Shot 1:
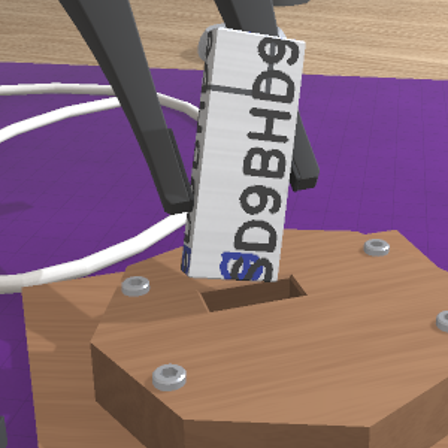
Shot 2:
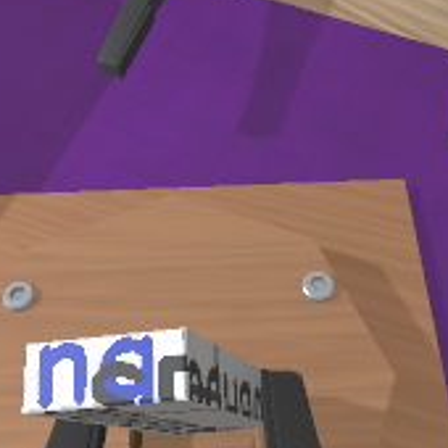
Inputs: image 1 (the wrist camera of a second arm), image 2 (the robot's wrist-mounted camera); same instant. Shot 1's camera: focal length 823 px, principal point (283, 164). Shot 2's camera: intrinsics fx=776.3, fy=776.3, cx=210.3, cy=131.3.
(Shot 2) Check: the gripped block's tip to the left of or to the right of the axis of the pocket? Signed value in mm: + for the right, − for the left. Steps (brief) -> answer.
Lower end at (224, 407), pocket at (193, 427)
Gap along the axis ≈ 5.8 mm
Pushed straight in, it lands at (225, 418)
Its miss has a component of 32.8 px to the right
Scale that way ≈ 5.45 px/mm
Offset = 32.8 / 5.45 = 6.0 mm
=> 6.0
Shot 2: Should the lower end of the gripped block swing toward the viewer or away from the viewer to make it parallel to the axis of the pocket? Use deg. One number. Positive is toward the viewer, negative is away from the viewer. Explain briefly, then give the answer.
Lower end at (224, 407)
50 mm back along its center line: (118, 375)
If it were straight, that would be at (204, 263)
The difference has a component of 81.2 px toward the viewer
At about 7.25 px/mm, that's 81.2 / 7.25 = 11.2 mm
Its back end leans asin(11.2 / 50) = 13° that way, so its lower end points away from the viewer
=> 13
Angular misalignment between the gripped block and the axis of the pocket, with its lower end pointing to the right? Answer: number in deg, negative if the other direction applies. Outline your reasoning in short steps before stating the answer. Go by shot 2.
Lower end at (224, 407)
50 mm back along its center line: (118, 375)
If it were straight, that would be at (204, 263)
The difference has a component of 103.7 px to the left
At about 8.0 px/mm, that's 103.7 / 8.0 = 13.0 mm
Its back end leans asin(13.0 / 50) = 15° that way, so its lower end points to the right
=> 15
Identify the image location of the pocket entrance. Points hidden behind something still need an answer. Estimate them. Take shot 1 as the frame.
(251, 292)
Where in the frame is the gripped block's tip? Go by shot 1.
(228, 276)
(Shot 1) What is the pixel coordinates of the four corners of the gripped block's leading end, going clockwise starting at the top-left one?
(182, 271), (264, 276), (274, 282), (190, 277)
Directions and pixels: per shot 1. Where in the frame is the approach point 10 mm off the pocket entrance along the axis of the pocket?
(251, 253)
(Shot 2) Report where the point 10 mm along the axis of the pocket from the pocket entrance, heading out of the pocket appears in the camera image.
(189, 407)
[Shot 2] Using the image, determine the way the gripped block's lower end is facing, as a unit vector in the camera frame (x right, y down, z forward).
[0.27, 0.39, 0.88]
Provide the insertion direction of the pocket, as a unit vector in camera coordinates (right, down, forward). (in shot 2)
[0.06, 0.64, 0.76]
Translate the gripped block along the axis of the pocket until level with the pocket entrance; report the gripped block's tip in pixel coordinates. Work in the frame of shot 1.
(229, 299)
